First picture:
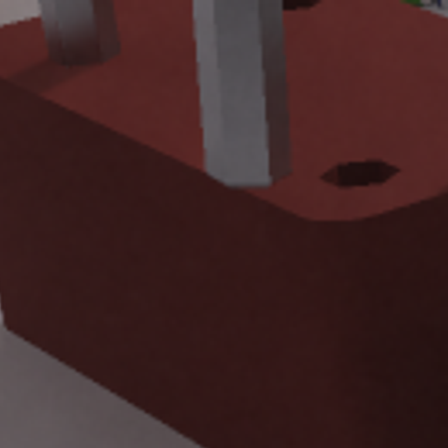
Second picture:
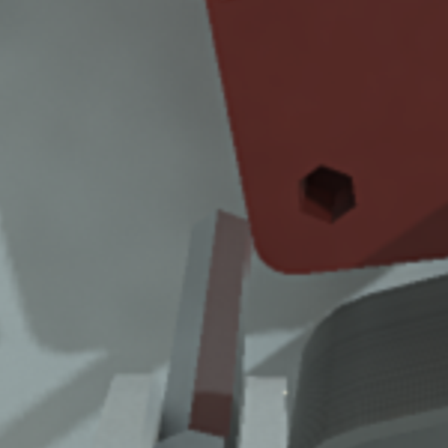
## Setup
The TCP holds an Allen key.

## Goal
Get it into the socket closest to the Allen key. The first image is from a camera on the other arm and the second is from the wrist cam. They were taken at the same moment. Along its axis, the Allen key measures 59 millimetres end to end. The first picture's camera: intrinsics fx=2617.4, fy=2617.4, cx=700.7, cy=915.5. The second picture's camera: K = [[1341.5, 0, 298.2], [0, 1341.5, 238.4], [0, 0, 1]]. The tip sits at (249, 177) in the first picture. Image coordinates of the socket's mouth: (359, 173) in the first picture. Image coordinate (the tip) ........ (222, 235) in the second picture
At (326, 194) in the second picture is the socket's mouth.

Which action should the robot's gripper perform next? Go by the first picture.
Swing the Allen key's rear end 5 degrees to the left, pivoting on its tip. Roll it 2 degrees anticlockwise, as seen from its rear end. Shift the Allen key 0.011 m to the right and 0.009 m away from the viewer. Then slide it straight in.
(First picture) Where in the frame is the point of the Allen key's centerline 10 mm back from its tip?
(242, 76)
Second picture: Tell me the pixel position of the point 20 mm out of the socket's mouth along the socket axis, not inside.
(315, 260)
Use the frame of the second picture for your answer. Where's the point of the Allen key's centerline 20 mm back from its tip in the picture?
(213, 310)
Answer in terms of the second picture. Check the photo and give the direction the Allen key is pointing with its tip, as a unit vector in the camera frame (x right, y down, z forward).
[0.00, -0.45, 0.89]
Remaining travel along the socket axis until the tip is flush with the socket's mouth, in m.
0.004 m
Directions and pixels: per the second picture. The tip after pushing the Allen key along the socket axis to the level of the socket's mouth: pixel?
(226, 223)
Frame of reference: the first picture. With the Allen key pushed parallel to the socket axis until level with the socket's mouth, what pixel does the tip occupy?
(255, 215)
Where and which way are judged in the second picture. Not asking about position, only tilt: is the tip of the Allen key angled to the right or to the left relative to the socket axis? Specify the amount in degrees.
5 degrees left
